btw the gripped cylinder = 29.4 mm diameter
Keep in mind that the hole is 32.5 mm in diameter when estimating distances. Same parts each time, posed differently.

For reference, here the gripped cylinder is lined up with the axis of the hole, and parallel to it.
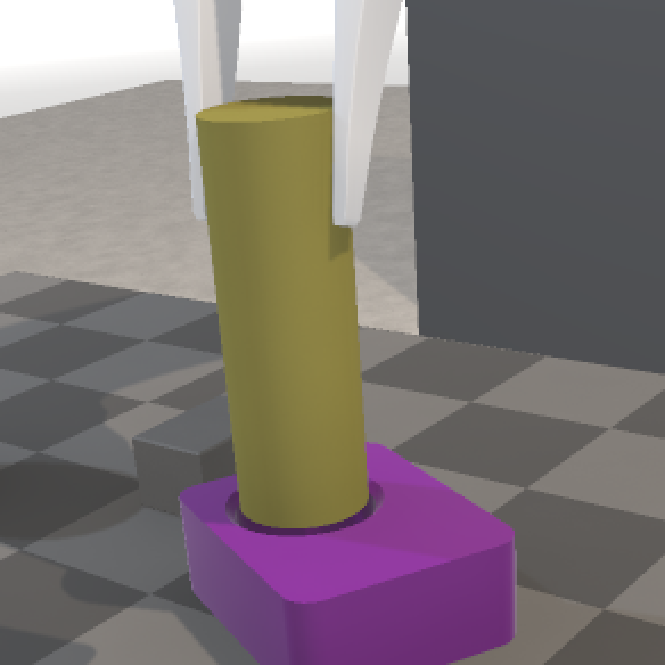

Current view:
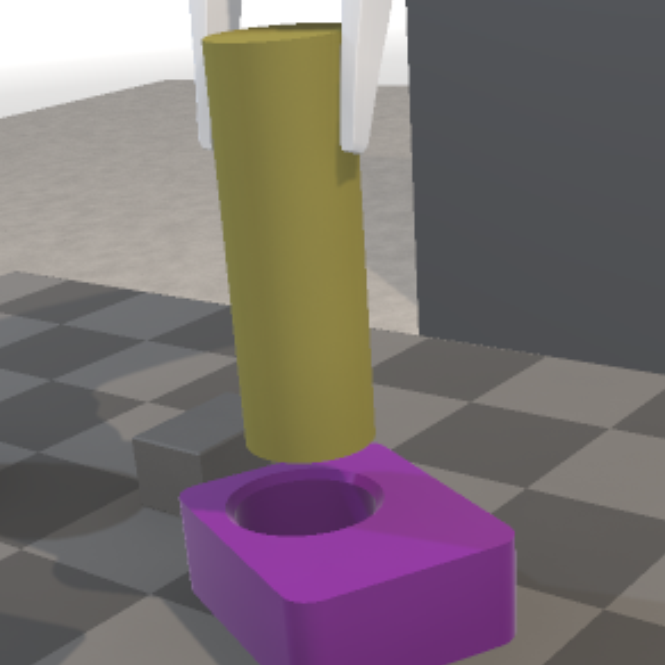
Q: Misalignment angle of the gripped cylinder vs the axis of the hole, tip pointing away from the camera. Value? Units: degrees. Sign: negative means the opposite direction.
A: 0.0
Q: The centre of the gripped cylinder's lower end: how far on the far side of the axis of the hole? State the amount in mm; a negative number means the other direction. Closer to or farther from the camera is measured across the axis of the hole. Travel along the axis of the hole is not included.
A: 5.0
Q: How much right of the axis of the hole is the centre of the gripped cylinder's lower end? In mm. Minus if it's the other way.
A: 2.6
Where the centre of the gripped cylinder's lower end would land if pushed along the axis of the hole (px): (315, 490)
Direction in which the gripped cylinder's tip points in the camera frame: [0.08, 0.87, 0.49]
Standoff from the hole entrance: 13.2 mm

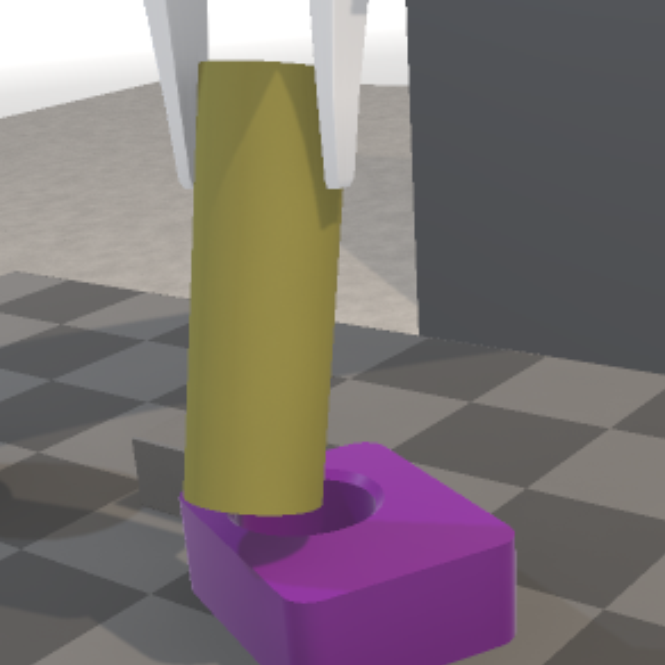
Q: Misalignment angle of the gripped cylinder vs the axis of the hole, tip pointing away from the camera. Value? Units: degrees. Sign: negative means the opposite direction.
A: -11.8
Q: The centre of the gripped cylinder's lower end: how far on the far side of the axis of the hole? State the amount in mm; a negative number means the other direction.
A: -18.8
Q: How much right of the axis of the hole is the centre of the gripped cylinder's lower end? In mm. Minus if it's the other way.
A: -11.2
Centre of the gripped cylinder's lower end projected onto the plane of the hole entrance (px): (257, 541)
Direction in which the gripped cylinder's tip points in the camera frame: [-0.06, 0.95, 0.30]
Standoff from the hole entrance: 10.1 mm

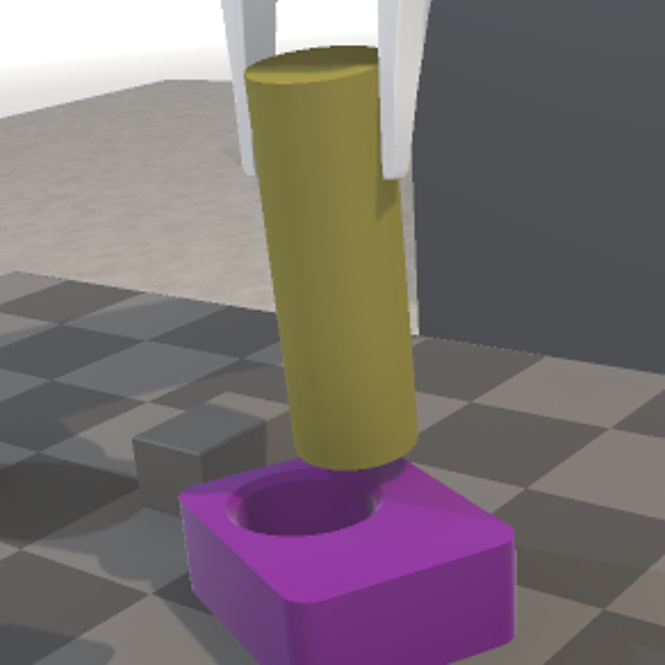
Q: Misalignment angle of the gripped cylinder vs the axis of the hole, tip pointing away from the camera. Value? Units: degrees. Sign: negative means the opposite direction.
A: 5.5
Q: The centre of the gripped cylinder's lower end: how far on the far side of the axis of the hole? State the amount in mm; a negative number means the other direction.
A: 17.2
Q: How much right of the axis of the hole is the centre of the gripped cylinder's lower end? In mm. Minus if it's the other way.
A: 13.1
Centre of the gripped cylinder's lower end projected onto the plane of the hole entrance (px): (358, 466)
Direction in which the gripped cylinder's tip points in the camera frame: [0.12, 0.81, 0.57]
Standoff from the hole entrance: 6.9 mm

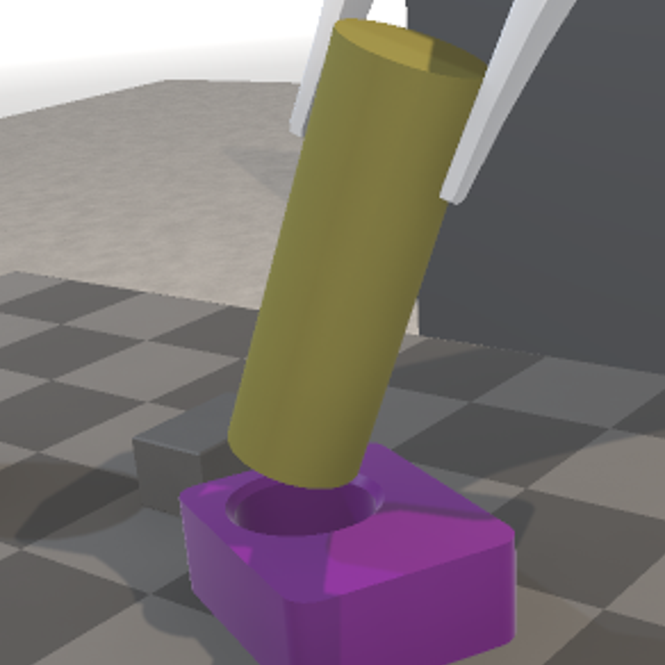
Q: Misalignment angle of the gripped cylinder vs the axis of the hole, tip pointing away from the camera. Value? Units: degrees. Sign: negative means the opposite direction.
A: 7.8
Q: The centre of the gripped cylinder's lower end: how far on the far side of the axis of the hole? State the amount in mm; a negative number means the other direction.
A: -10.0
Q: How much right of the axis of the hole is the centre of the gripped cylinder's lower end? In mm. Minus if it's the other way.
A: -1.3
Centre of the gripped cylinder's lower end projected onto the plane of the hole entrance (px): (300, 519)
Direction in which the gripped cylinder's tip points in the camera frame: [-0.26, 0.78, 0.57]
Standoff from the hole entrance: 16.6 mm

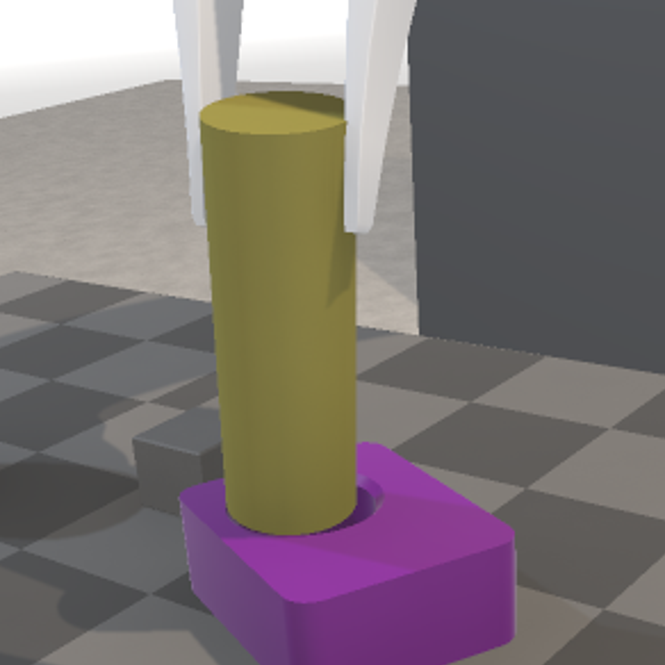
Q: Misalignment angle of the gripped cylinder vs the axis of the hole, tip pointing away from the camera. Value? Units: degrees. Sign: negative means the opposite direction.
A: 6.5
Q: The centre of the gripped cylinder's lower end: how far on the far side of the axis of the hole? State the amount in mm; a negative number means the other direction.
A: -3.4
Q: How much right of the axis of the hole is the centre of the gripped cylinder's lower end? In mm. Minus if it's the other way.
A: -2.9
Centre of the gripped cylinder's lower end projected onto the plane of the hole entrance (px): (292, 508)
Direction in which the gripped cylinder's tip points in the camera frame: [0.02, 0.81, 0.58]
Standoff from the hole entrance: 2.0 mm

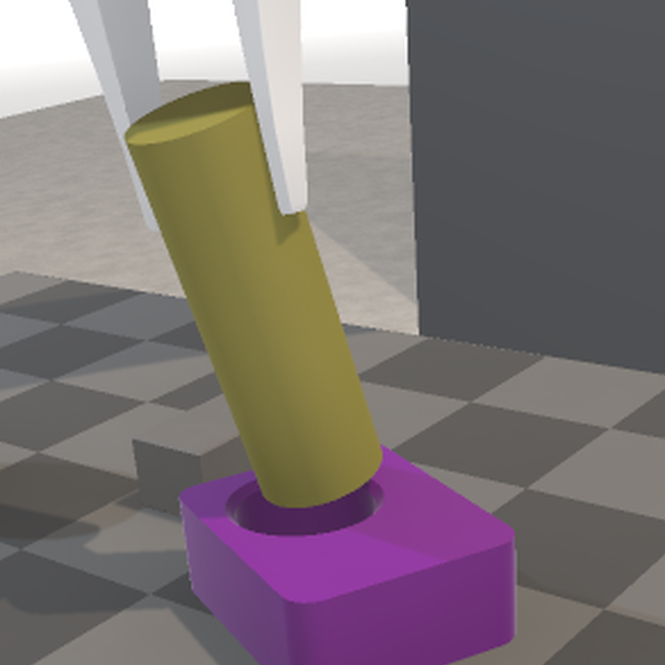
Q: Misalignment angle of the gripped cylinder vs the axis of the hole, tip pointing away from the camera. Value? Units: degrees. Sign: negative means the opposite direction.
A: 6.8
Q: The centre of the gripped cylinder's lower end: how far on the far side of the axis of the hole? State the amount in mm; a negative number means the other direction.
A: 7.5
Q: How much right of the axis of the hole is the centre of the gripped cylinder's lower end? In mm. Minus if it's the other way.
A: 4.5
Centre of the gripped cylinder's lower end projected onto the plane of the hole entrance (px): (322, 485)
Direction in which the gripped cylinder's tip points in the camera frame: [0.30, 0.77, 0.57]
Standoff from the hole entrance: 3.9 mm

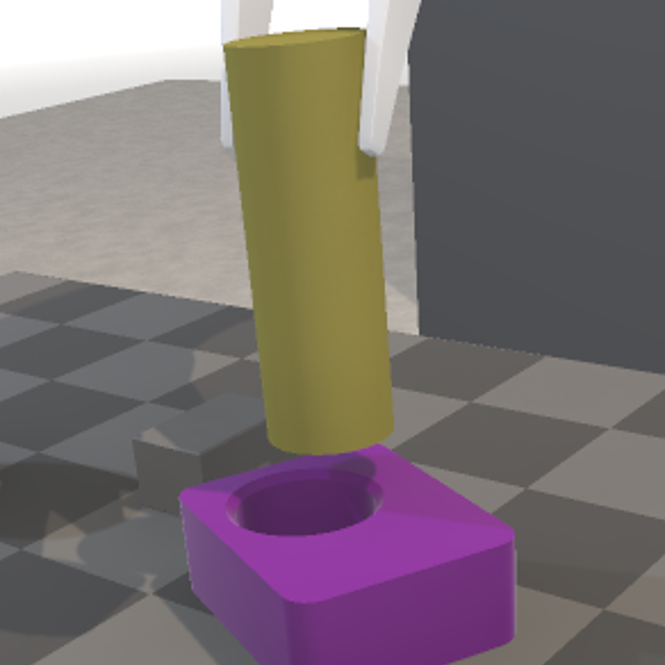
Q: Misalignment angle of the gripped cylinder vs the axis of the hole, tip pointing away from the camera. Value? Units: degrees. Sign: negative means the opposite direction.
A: -1.1
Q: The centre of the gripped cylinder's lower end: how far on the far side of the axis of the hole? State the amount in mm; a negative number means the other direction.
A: 13.1
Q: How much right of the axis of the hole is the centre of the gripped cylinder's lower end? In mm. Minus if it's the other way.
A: 7.4
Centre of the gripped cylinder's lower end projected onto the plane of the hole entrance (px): (334, 474)
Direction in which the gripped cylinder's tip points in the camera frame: [0.09, 0.88, 0.47]
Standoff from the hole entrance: 11.1 mm
